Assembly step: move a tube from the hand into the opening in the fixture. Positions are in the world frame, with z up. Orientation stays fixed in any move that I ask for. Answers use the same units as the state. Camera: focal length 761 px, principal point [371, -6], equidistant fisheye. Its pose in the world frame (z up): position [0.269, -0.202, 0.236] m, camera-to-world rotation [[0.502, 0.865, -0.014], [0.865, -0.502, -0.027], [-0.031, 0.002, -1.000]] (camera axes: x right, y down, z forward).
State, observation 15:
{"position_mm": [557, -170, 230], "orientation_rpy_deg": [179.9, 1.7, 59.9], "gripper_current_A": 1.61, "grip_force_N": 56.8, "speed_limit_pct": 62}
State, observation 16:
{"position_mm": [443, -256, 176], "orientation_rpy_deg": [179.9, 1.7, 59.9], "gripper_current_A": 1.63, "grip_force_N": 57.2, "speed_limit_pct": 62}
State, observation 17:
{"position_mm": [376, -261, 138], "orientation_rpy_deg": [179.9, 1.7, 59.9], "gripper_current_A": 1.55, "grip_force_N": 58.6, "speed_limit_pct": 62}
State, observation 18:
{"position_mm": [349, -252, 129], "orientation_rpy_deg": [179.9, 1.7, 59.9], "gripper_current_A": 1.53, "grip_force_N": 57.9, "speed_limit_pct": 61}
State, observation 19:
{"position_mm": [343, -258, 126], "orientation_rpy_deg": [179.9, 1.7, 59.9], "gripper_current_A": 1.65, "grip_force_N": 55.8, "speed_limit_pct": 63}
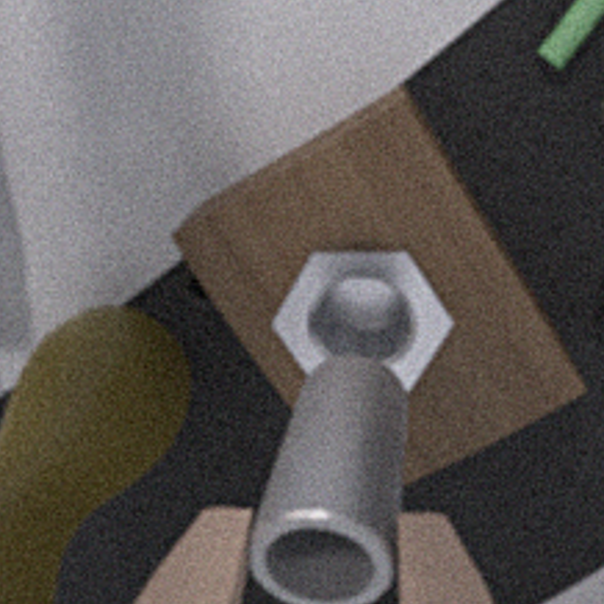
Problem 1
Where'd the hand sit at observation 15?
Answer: [557, -170, 230]
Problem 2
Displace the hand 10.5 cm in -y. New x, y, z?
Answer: [343, -363, 126]
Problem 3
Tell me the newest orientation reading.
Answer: [179.9, 1.7, 59.9]
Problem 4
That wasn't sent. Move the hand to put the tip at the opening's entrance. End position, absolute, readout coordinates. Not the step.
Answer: [339, -255, 94]
